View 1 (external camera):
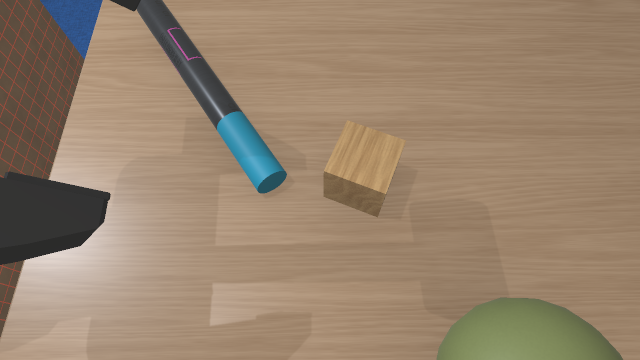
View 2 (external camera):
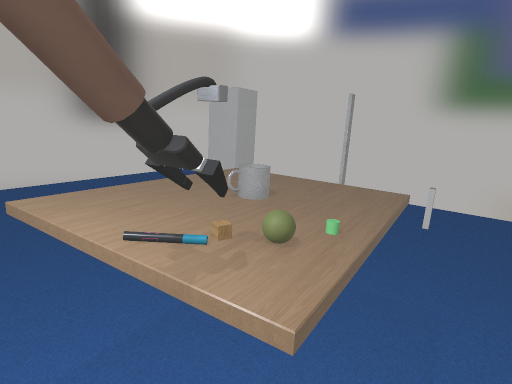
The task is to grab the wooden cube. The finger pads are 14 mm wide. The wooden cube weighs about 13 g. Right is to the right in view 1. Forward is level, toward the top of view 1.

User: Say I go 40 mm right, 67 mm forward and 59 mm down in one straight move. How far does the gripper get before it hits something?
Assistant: All the way
